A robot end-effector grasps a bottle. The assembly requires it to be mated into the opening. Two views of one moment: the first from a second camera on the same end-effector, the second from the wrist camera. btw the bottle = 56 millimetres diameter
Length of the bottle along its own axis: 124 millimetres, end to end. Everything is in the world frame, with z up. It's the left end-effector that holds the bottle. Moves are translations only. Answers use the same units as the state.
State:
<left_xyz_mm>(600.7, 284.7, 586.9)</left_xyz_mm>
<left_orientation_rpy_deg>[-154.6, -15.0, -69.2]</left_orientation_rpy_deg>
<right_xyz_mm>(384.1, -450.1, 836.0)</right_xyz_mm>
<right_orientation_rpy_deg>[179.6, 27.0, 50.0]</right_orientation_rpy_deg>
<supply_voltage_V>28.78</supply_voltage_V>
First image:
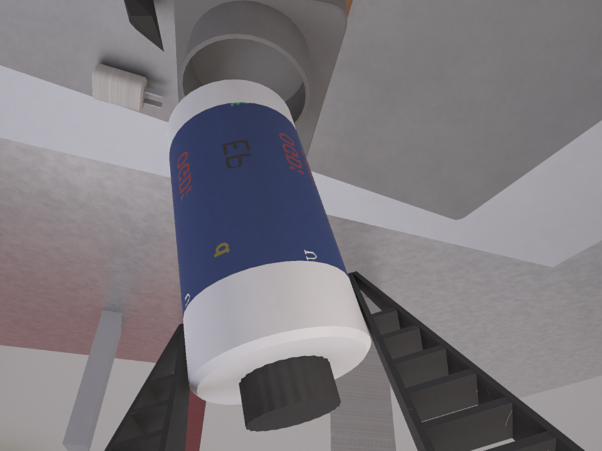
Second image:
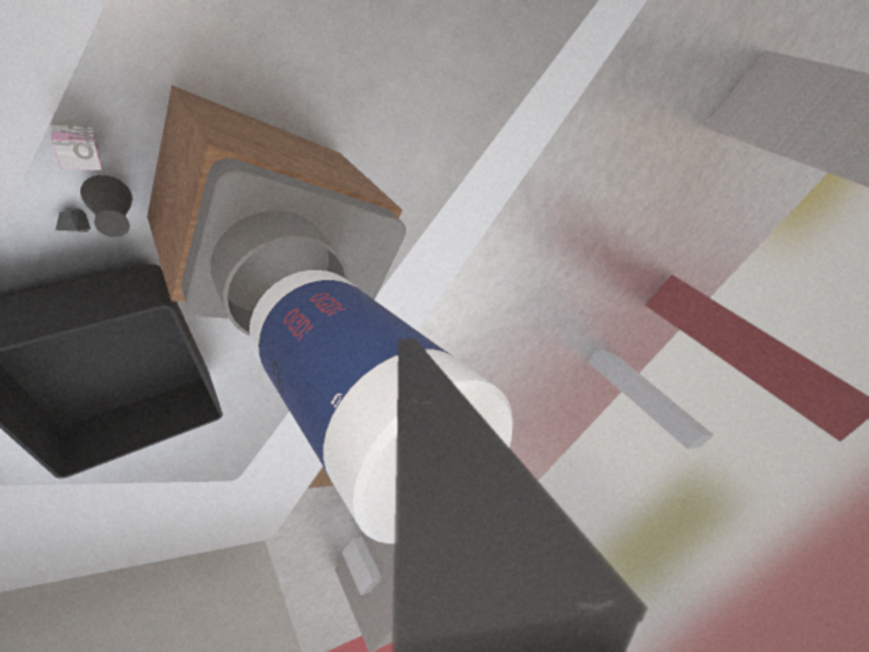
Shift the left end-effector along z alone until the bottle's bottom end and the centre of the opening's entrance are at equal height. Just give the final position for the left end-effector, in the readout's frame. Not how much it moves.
(600.7, 284.7, 565.2)

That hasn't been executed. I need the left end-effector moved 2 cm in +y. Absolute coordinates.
(600.7, 304.7, 586.9)
